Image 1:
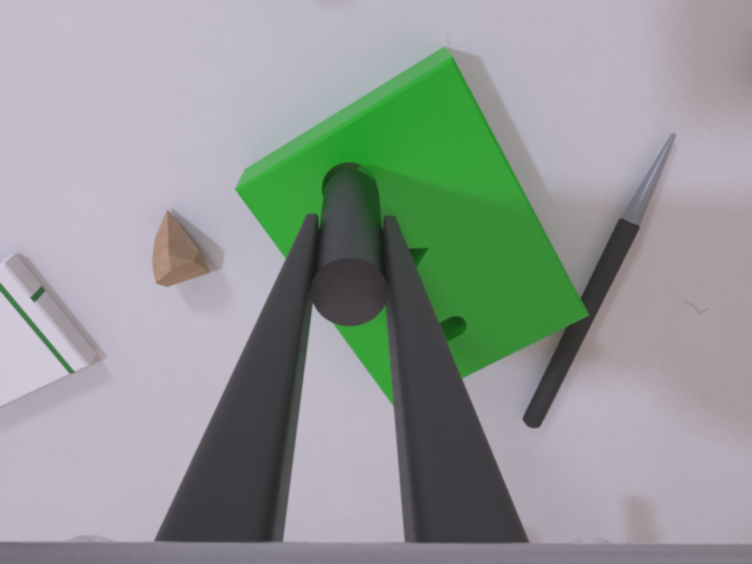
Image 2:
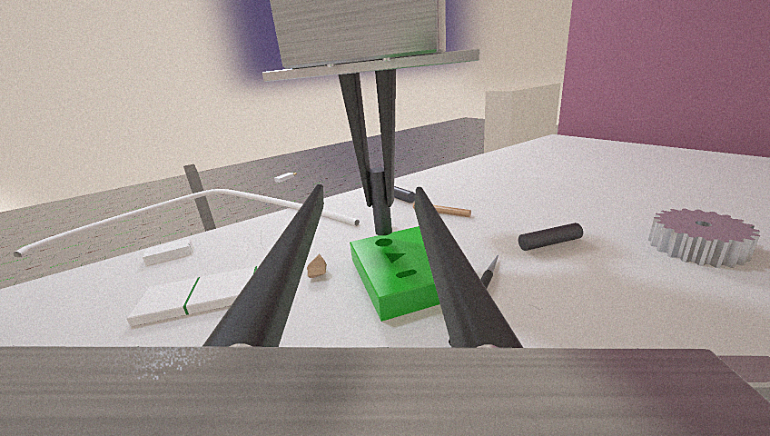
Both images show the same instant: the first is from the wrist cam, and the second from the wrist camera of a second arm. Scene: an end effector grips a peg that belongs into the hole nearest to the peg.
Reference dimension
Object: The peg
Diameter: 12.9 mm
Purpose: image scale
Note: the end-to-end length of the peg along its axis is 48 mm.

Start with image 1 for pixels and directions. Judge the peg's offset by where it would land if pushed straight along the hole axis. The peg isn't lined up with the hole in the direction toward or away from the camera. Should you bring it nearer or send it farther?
Farther

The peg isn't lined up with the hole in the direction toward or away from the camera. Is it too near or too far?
Too near

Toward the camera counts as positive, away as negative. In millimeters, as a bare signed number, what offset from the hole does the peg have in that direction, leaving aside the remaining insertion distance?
0.9
